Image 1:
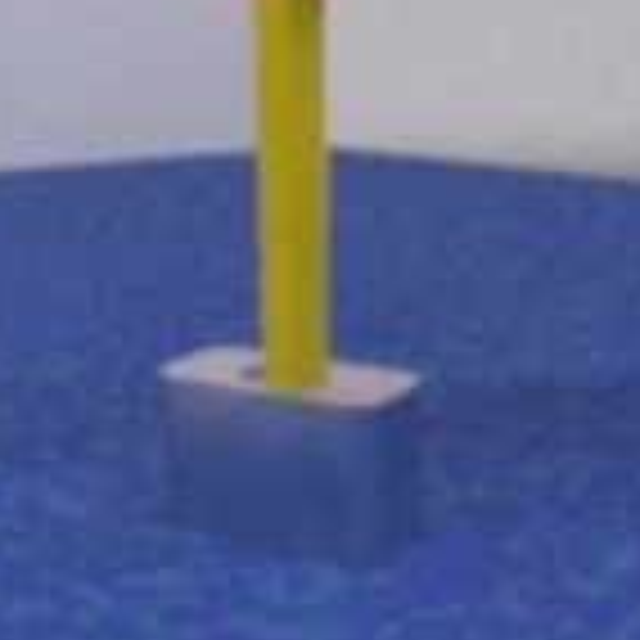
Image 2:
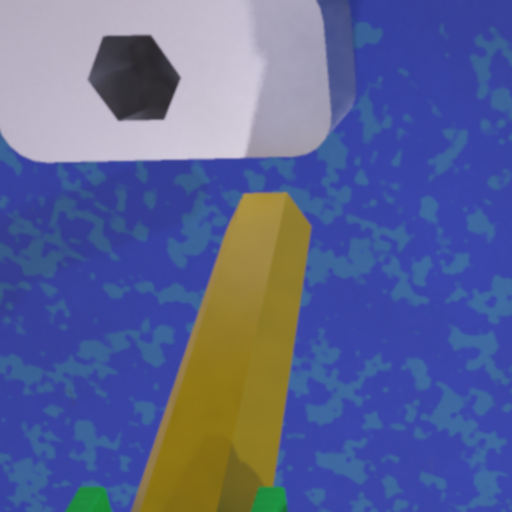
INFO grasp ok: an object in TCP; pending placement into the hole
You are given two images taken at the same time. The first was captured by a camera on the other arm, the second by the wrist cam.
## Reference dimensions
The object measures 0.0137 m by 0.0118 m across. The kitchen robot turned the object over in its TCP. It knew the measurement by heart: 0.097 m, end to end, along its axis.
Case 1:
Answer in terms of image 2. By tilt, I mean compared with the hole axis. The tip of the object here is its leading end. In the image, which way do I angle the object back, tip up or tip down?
Tip down

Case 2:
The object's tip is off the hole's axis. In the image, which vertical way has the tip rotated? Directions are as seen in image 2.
Up

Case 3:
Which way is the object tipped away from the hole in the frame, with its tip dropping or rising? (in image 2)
rising

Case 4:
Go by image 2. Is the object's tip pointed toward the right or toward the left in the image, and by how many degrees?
Toward the left, 5°

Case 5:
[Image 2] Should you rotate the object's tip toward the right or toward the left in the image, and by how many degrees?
Toward the right, 5°

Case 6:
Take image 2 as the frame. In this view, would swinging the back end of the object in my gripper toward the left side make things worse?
No

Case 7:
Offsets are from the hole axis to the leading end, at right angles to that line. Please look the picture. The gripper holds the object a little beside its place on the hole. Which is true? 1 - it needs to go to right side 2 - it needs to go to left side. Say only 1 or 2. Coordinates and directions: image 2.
2

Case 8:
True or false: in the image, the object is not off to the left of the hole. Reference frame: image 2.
True

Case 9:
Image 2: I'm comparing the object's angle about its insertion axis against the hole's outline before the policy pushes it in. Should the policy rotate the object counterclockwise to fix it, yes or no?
Yes.

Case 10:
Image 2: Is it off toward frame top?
No
